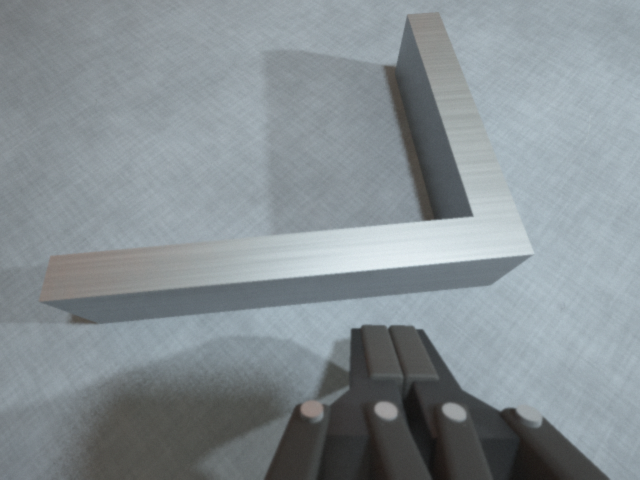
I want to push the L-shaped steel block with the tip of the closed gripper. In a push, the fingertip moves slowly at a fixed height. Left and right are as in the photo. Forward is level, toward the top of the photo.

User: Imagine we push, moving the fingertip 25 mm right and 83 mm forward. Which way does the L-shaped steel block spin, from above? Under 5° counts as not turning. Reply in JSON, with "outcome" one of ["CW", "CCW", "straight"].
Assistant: {"outcome": "CCW"}
